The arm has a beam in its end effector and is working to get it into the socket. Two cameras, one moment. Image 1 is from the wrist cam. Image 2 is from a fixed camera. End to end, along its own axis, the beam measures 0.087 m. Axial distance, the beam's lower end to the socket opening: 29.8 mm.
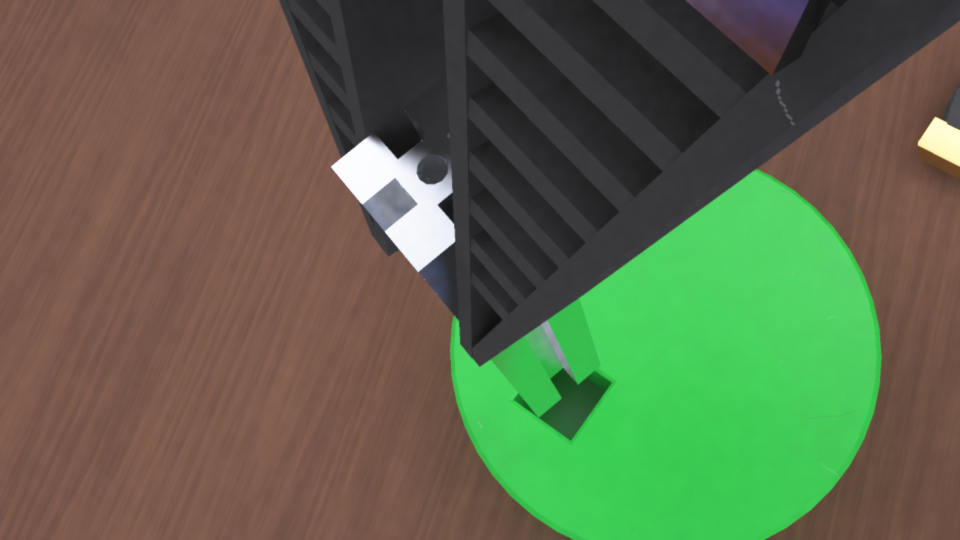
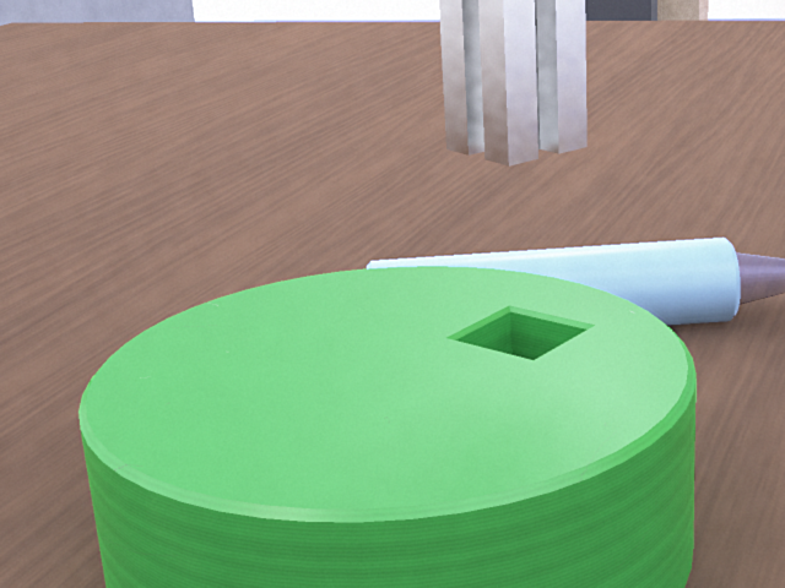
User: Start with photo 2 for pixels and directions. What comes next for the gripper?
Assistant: Roll the beam 14.5° anticlockwise, as seen from its back end. Then slide it straight in.
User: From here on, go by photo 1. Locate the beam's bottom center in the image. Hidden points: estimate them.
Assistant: (544, 361)
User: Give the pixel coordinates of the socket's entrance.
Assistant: (562, 390)
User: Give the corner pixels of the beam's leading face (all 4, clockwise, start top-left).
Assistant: (488, 357), (549, 306), (600, 365), (538, 417)
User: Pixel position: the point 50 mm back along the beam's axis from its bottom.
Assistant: (497, 281)
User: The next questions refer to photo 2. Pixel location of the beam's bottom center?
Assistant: (516, 148)
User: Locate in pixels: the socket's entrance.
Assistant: (520, 331)
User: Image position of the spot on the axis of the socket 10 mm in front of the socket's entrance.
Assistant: (518, 272)
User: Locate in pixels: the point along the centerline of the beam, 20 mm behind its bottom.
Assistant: (511, 14)
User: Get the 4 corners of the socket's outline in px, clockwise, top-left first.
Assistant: (451, 337), (510, 307), (589, 325), (532, 357)
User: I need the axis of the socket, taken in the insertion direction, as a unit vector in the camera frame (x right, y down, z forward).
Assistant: [0.07, 0.94, 0.34]
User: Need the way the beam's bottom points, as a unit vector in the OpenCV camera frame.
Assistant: [0.06, 0.94, 0.34]
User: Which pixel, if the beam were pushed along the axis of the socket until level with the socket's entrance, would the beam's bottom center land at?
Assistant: (522, 331)
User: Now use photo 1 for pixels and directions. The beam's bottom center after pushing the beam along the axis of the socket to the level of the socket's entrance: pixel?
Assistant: (561, 390)
